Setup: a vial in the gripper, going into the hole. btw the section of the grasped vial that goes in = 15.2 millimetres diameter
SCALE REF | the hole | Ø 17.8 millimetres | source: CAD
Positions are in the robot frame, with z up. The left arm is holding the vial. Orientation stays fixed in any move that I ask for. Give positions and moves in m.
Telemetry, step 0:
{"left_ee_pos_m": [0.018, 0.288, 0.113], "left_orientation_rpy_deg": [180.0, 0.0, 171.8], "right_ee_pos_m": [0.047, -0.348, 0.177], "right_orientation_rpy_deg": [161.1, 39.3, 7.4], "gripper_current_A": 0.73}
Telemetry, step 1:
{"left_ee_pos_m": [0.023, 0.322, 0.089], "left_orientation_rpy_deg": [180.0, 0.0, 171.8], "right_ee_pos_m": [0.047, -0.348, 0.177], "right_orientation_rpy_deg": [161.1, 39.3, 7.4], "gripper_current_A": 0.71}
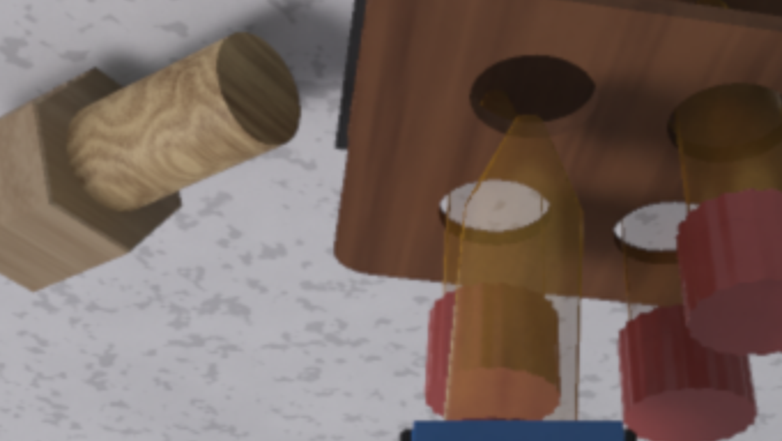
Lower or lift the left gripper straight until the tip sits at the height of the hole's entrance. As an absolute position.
[0.023, 0.322, 0.084]
